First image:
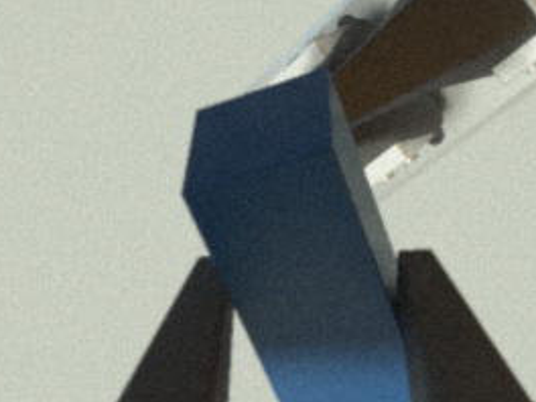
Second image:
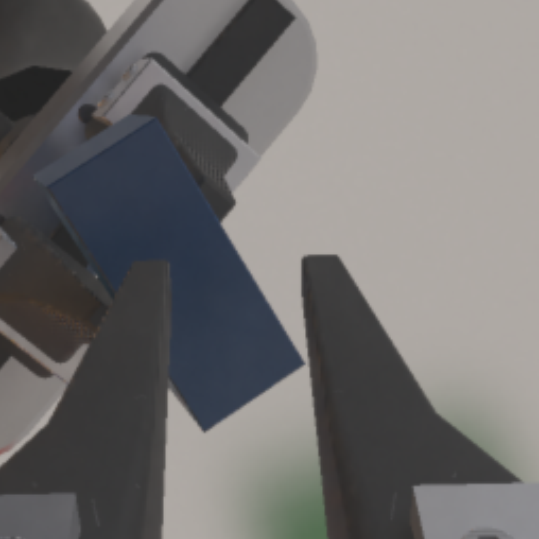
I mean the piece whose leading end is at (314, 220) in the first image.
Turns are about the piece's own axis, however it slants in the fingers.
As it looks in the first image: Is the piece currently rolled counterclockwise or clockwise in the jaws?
Counterclockwise

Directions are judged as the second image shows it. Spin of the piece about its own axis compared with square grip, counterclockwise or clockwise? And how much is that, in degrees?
17 degrees clockwise

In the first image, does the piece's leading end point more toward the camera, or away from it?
Away
